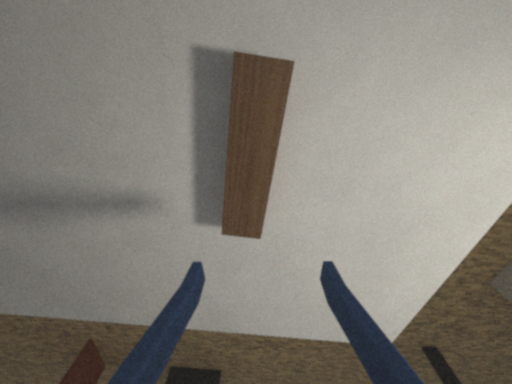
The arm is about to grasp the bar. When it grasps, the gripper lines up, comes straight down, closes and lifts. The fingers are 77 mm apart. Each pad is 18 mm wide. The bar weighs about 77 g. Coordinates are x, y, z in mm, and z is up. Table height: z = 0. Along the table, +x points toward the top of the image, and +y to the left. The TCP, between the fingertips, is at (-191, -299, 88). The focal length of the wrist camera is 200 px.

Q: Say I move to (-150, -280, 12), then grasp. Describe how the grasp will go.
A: It's held firmly, and lifts cleanly.
